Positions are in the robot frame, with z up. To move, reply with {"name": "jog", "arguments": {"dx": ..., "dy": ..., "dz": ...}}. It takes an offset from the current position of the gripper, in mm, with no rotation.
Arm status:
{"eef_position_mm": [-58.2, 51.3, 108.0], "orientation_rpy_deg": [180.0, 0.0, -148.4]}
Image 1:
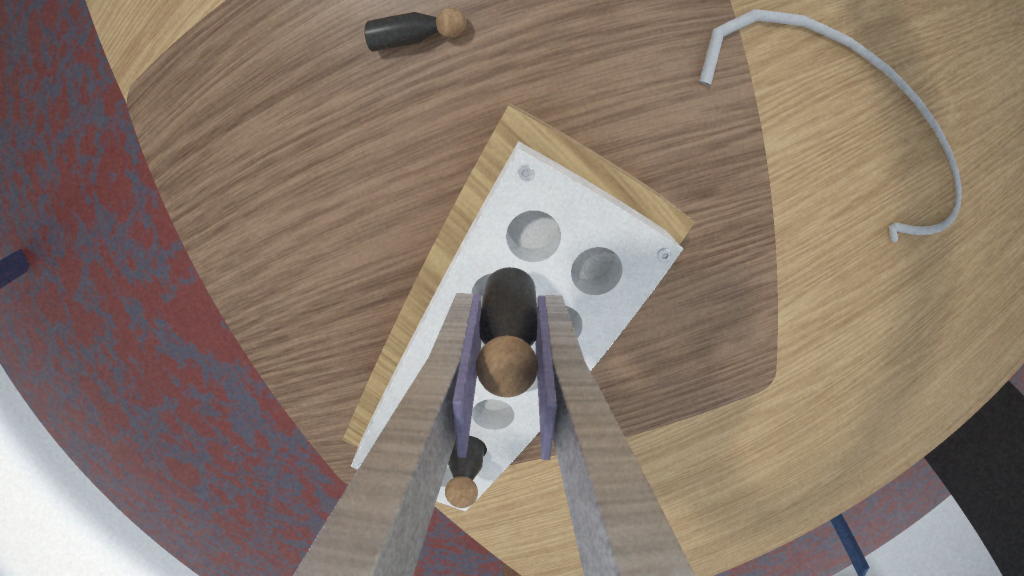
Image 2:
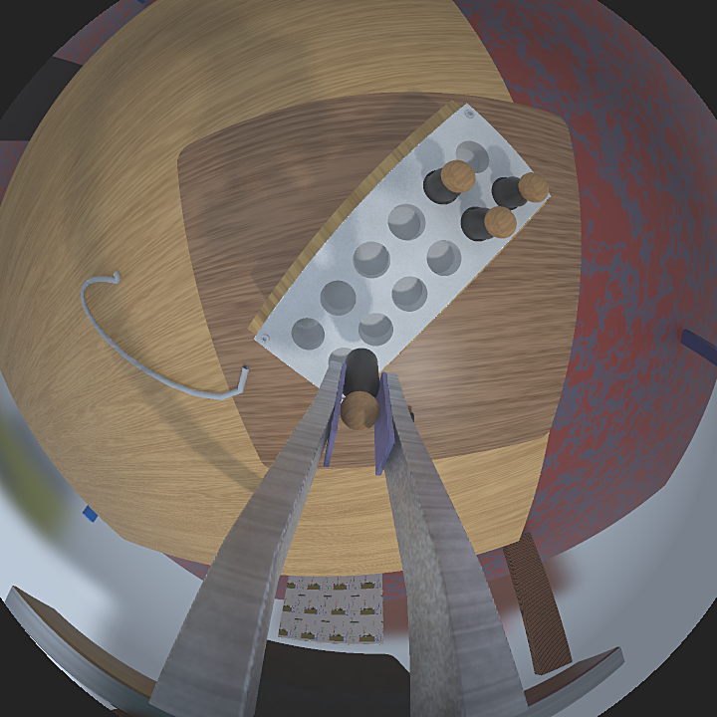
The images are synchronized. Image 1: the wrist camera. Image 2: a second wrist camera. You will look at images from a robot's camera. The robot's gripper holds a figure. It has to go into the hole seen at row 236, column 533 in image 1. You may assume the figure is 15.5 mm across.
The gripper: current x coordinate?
-58.2

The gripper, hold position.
{"name": "jog", "arguments": {"dx": 0.0, "dy": 0.0, "dz": 0.0}}
